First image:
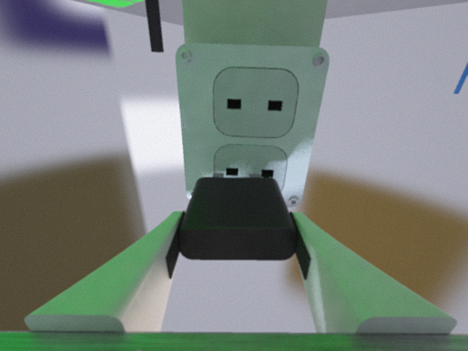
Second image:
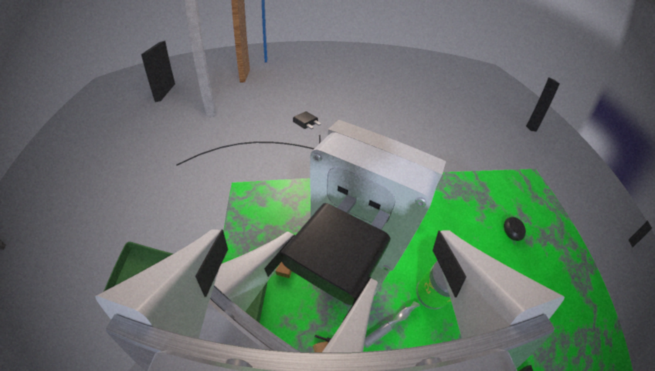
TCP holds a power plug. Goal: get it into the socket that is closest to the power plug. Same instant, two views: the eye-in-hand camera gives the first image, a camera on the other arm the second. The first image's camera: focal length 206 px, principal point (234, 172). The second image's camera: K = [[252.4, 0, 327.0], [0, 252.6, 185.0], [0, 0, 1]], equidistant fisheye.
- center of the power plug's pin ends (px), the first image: (236, 176)
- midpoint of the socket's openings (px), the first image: (249, 172)
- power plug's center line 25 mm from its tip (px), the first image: (236, 198)
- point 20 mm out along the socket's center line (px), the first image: (250, 188)
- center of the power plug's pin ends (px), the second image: (368, 205)
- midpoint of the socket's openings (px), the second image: (358, 197)
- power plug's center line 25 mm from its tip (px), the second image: (347, 235)
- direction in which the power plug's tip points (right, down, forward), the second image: [0.54, -0.59, 0.60]
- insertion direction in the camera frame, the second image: [0.50, -0.61, 0.61]
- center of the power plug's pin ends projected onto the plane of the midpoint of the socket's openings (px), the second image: (370, 201)
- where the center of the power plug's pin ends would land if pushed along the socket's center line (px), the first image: (236, 173)

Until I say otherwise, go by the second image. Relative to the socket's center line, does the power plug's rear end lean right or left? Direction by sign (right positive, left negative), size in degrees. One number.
-2.3

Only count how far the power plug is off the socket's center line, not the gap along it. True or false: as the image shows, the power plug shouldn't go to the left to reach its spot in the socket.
False

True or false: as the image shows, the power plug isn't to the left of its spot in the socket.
True

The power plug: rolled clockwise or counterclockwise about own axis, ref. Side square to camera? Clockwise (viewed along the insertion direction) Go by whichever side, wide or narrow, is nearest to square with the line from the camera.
counterclockwise

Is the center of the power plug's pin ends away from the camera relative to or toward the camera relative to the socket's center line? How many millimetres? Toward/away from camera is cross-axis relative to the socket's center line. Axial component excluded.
2.7 mm toward

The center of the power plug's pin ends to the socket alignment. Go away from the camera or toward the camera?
away

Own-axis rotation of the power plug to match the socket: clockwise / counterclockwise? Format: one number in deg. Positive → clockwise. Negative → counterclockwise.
1.4
